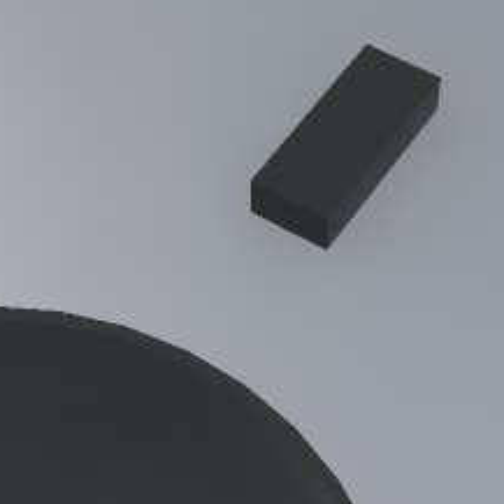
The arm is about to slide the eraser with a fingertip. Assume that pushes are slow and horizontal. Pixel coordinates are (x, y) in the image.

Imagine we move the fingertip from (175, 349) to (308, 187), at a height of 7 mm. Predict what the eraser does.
It slides along with almost no turn.
